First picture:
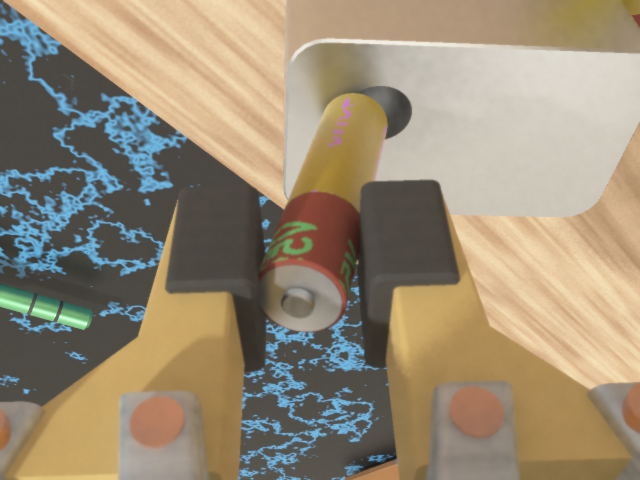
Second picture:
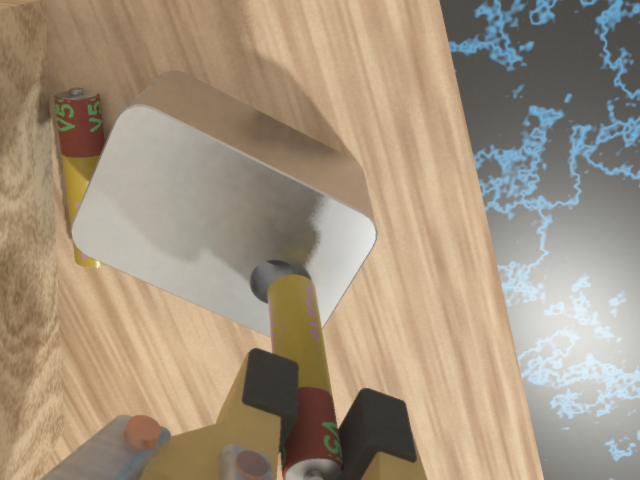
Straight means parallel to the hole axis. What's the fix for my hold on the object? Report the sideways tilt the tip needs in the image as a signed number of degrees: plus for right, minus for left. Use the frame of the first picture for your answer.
-10°
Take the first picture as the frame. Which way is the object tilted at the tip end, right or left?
Right
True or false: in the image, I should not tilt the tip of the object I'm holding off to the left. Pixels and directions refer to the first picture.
False
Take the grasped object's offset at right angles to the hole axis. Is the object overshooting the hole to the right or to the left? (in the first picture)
left
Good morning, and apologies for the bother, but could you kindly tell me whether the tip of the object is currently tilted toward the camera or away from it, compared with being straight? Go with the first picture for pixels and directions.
Away
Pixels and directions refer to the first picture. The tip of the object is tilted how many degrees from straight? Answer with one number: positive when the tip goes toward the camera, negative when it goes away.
-14°
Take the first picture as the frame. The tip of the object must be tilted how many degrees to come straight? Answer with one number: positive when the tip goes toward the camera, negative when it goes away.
+14°
